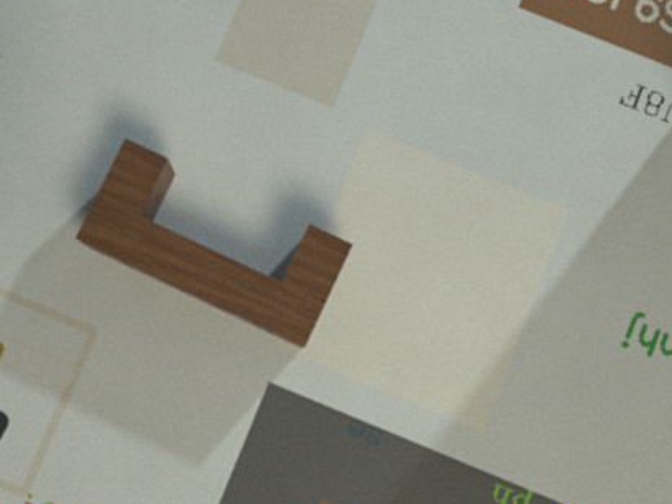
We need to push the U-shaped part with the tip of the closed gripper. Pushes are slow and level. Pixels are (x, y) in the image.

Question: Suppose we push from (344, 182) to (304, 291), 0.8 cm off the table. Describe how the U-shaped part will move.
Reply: It slides, and turns clockwise by about 25° (seen from above).

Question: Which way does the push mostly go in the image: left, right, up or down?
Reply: down
